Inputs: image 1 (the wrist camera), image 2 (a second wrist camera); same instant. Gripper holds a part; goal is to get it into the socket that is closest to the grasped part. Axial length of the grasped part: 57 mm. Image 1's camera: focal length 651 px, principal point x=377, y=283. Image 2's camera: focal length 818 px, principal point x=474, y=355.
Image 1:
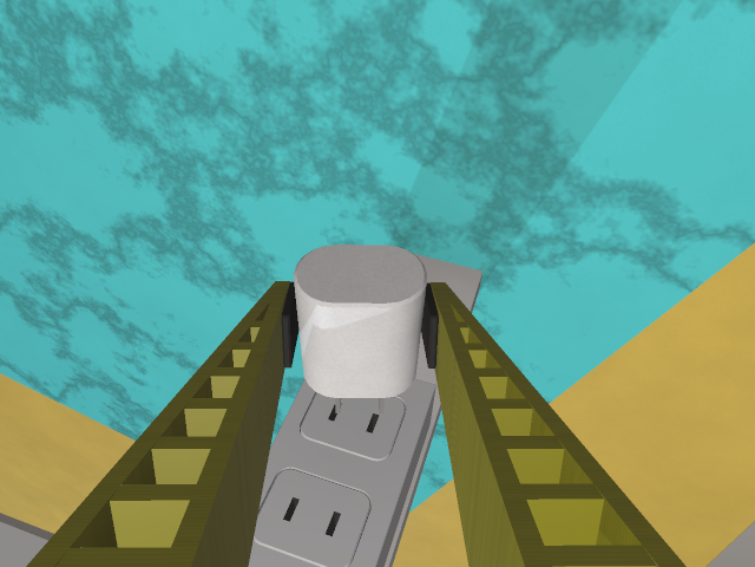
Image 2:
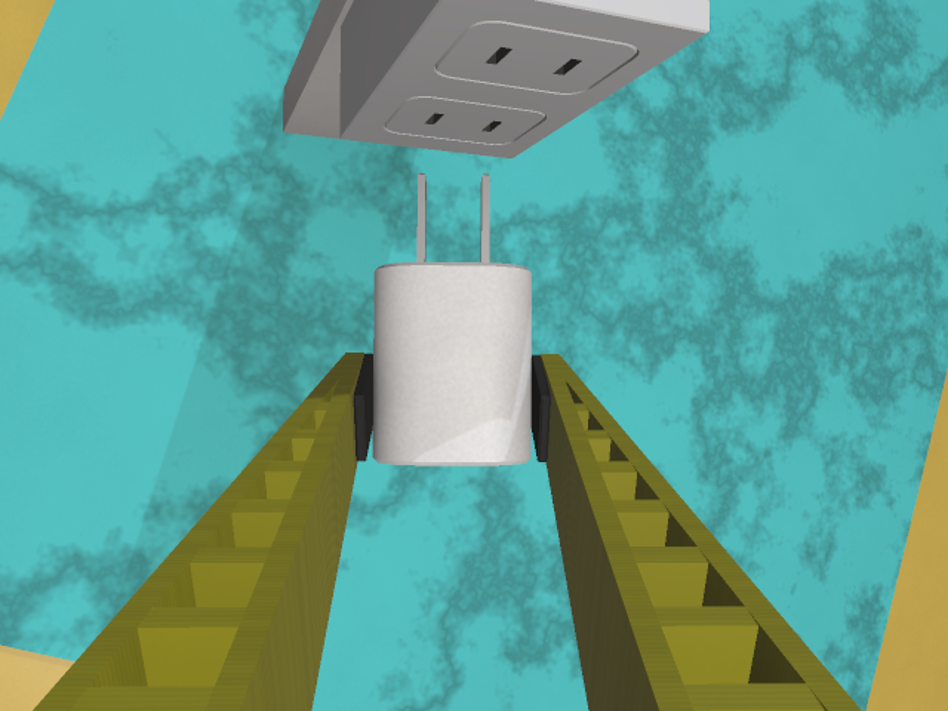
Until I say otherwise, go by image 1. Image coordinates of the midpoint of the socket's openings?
x=353, y=417
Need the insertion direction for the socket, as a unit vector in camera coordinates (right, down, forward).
[-0.02, 0.68, 0.73]
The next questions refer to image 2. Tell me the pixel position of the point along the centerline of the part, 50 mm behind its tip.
x=452, y=425
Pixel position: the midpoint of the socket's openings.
x=463, y=122
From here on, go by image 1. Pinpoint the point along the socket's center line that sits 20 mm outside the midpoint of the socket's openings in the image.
x=353, y=381
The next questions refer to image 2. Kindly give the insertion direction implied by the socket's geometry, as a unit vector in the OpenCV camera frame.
[0.00, -1.00, 0.04]
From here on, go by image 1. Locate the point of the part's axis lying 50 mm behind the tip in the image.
x=360, y=292
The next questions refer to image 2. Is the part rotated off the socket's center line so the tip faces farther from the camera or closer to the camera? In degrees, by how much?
0°
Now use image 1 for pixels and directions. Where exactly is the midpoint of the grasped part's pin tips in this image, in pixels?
x=359, y=405
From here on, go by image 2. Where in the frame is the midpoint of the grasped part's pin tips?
x=453, y=177
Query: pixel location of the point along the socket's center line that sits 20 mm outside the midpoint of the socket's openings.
x=462, y=219
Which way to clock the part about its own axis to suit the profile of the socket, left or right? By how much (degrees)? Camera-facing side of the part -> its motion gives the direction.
Right, 20°
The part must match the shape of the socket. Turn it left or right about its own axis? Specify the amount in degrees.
Right, 20°
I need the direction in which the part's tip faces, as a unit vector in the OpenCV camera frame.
[0.00, -1.00, 0.04]
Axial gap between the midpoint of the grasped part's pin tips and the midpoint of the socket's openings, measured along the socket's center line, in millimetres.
12.1 mm
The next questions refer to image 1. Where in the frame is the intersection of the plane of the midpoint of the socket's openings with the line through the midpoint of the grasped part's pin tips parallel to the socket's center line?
x=359, y=426
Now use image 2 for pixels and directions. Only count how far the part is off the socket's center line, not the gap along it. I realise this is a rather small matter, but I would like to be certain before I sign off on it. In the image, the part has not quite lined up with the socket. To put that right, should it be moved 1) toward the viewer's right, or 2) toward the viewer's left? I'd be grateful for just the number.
1
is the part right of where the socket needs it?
no
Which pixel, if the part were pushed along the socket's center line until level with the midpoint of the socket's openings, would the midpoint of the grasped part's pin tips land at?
x=454, y=117
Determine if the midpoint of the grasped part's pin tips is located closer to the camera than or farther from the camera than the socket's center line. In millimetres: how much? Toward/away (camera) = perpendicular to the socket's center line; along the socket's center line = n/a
Closer, 3.2 mm
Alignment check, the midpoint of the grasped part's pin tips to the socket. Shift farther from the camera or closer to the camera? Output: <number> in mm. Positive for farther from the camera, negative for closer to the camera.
+3.2
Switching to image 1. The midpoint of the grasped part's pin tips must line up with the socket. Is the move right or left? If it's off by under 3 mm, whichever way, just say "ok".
ok
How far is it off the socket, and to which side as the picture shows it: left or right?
1.9 mm to the right
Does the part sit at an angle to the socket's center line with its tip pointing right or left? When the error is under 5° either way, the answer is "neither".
neither
